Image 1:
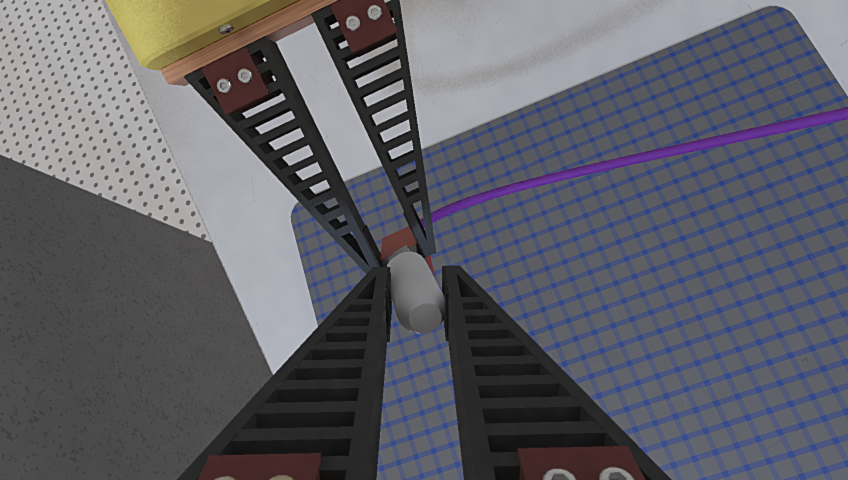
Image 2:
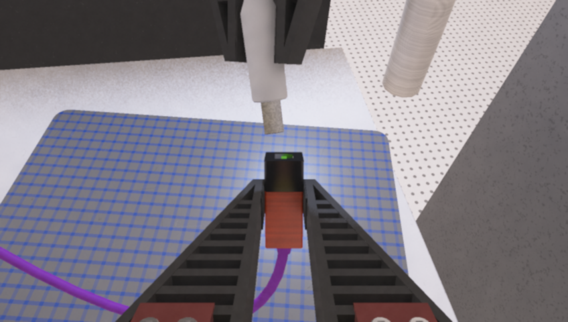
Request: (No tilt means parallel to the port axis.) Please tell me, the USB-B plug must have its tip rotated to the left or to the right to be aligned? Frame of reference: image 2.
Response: To the left.
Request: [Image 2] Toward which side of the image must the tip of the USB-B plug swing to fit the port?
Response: Left
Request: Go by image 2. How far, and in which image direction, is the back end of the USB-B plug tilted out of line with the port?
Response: 7° to the left
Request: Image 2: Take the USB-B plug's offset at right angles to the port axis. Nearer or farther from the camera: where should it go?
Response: farther
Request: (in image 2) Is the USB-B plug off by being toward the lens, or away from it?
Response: Toward the lens, 14 mm.
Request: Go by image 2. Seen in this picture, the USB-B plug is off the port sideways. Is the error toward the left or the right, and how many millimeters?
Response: Toward the left, 4 mm
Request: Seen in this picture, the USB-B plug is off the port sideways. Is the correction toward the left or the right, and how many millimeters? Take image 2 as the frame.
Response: Toward the right, 4 mm
